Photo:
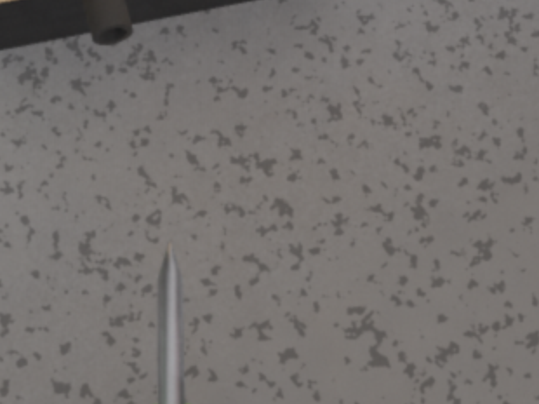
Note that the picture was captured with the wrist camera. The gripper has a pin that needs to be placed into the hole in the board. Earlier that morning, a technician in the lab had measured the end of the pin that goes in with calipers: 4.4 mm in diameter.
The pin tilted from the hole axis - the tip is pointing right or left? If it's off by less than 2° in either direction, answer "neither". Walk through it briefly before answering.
Tip at (169, 243)
20 mm back along its center line: (171, 355)
If it were straight, that would be at (200, 356)
The difference has a component of 28.0 px left
At about 6.05 px/mm, that's 28.0 / 6.05 = 4.6 mm
Its rear end leans asin(4.6 / 20) = 13° that way, so its tip points right
Final answer: Right

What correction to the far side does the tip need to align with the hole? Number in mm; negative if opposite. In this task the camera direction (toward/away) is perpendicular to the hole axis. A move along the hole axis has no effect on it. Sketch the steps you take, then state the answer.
Tip at (169, 243), hole at (112, 35)
Gap along the axis ≈ 40.9 mm
Pushed straight in, it lands at (112, 33)
Its miss has a component of 2.0 px to the near side
Scale that way ≈ 2.4 px/mm
Offset = 2.0 / 2.4 = 0.8 mm
Final answer: 0.8

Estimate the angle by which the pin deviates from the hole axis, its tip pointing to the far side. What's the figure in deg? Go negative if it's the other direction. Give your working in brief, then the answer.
If it were straight, the pin would be seen about 76° from end-on
It's seen about 67° from end-on
Its rear end leans 76 - 67 = 9° to the near side, so its tip points to the far side
Final answer: 9
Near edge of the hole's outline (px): (111, 28)
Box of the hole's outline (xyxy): [99, 27, 126, 42]
